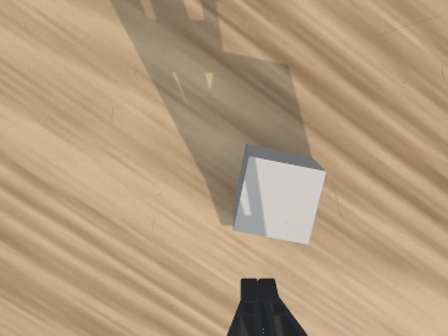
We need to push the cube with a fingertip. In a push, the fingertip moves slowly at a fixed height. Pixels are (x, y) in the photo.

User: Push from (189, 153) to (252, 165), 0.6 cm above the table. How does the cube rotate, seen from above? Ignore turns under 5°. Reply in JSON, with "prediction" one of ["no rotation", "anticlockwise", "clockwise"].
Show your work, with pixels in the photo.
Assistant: In the photo, it goes mostly right.
The center of mass is at (275, 191). Projected to the push's height, it's at (273, 187).
The push's line passes above the center of mass.
Pushing right, above the center of mass, turns it clockwise.
Answer: {"prediction": "clockwise"}
